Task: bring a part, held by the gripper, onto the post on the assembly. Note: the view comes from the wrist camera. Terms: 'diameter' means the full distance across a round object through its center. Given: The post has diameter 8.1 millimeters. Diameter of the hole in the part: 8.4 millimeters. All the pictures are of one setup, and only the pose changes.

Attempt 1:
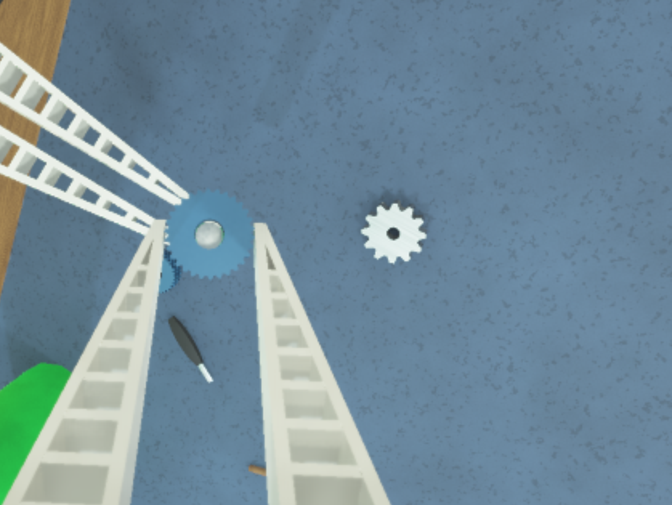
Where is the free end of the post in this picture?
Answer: (209, 235)
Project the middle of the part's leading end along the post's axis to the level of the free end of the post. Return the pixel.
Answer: (209, 236)
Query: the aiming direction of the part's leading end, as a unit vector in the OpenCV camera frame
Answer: [0.03, 0.02, 1.00]
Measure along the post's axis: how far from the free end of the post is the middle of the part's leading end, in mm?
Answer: Unclear when looking along the axis: about 0 to 17 mm. A look from the side would help.

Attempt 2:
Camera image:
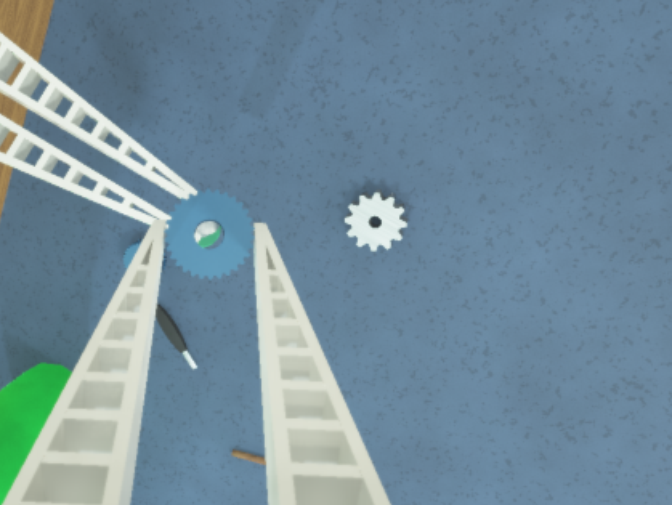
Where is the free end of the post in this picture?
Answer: (207, 220)
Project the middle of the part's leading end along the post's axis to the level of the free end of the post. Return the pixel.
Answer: (207, 236)
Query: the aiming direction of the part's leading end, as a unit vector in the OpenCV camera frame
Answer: [0.03, 0.01, 1.00]
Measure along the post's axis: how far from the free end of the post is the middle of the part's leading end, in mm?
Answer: Unclear when looking along the axis: about 1 to 23 mm. A look from the side would help.

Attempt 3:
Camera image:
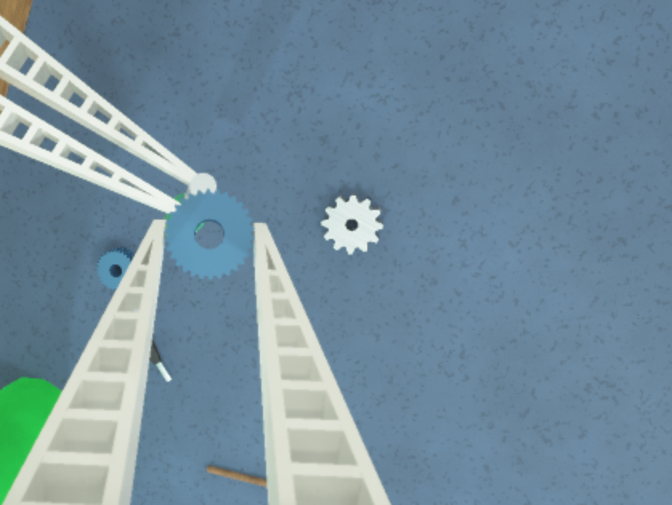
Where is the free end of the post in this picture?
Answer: (203, 186)
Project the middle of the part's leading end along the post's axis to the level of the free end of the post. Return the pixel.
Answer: (206, 237)
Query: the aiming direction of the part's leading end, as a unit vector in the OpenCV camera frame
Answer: [0.03, 0.01, 1.00]
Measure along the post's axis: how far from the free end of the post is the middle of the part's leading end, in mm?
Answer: Unclear when looking along the axis: about 0 to 20 mm. A look from the side would help.

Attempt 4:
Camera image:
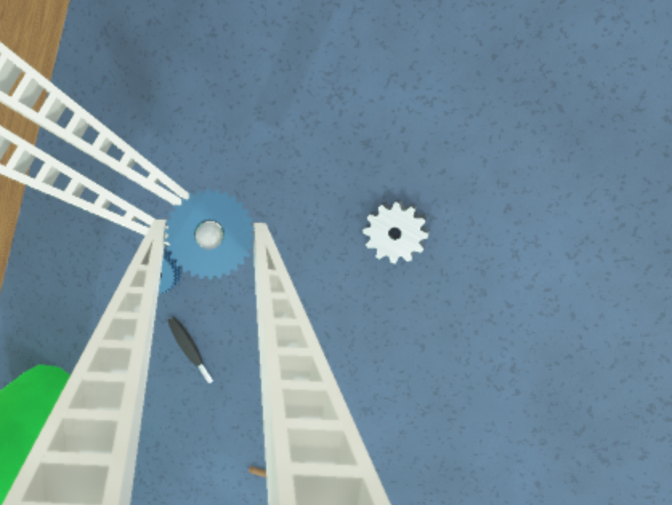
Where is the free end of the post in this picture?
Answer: (209, 235)
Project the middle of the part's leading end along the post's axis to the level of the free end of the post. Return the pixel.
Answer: (209, 235)
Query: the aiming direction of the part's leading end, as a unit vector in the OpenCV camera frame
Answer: [0.03, 0.01, 1.00]
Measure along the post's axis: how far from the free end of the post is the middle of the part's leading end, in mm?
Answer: Unclear when looking along the axis: about 0 to 14 mm. A look from the side would help.

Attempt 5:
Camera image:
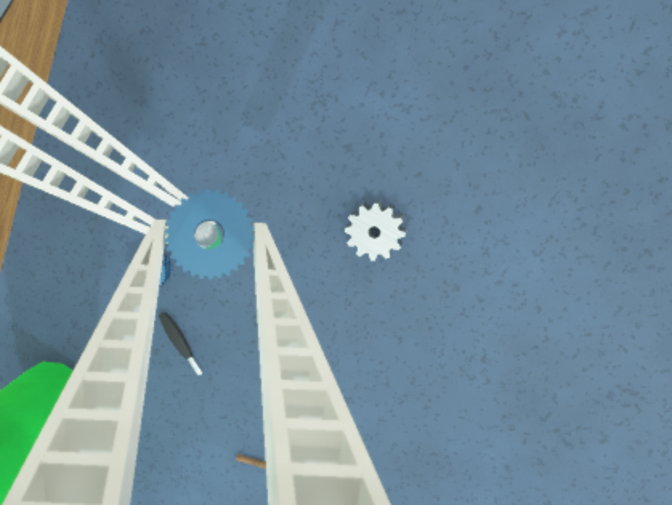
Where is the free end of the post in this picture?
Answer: (205, 233)
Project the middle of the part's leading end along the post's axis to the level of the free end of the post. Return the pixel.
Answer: (207, 237)
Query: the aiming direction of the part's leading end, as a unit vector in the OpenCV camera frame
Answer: [0.03, 0.01, 1.00]
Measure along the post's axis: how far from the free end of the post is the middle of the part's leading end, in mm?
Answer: Unclear when looking along the axis: about 12 to 36 mm. A look from the side would help.

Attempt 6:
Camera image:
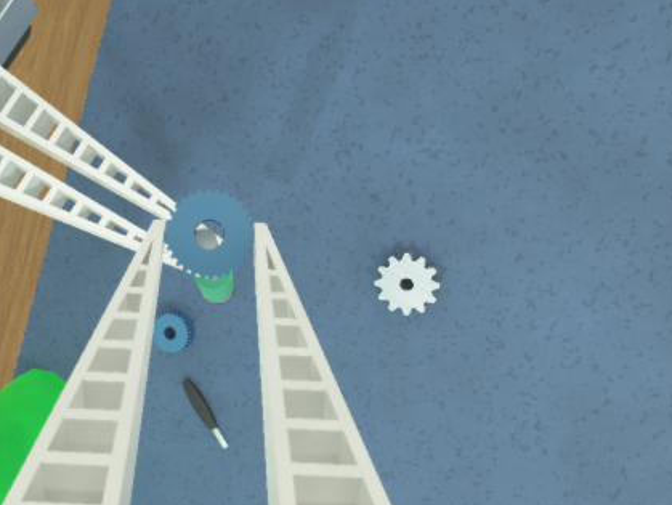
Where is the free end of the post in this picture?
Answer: (204, 241)
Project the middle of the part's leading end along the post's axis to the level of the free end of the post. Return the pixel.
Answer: (210, 240)
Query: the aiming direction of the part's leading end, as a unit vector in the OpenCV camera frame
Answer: [0.03, 0.01, 1.00]
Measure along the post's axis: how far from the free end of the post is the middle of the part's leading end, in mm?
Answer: Unclear when looking along the axis: about 0 to 20 mm. A look from the side would help.

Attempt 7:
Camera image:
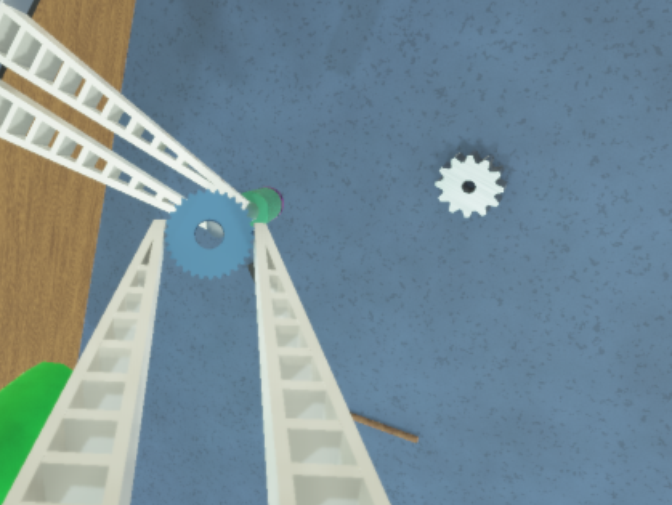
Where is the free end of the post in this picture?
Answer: (218, 224)
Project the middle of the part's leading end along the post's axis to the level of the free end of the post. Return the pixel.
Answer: (218, 230)
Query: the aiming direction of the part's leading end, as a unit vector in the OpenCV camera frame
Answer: [0.03, 0.01, 1.00]
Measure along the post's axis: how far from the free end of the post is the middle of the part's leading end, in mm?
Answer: Unclear when looking along the axis: about 4 to 26 mm. A look from the side would help.

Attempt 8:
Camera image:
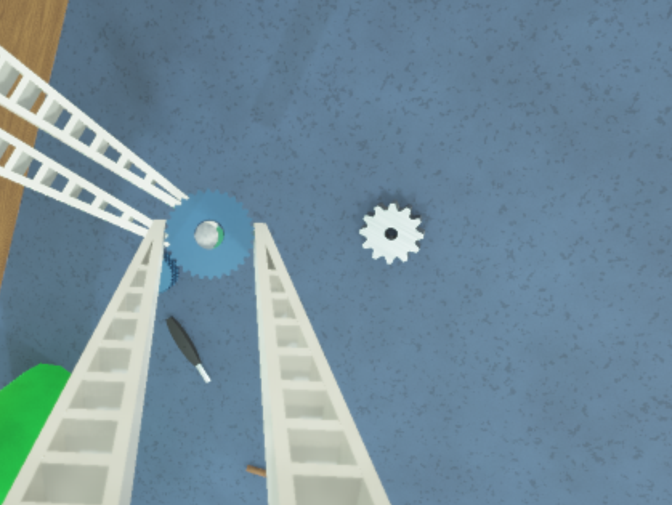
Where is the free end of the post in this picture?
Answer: (204, 236)
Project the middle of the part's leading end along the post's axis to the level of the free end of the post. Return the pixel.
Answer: (209, 235)
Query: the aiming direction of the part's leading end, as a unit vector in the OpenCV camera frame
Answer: [0.03, 0.01, 1.00]
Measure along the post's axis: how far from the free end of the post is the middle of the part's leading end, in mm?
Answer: Unclear when looking along the axis: about 0 to 16 mm. A look from the side would help.
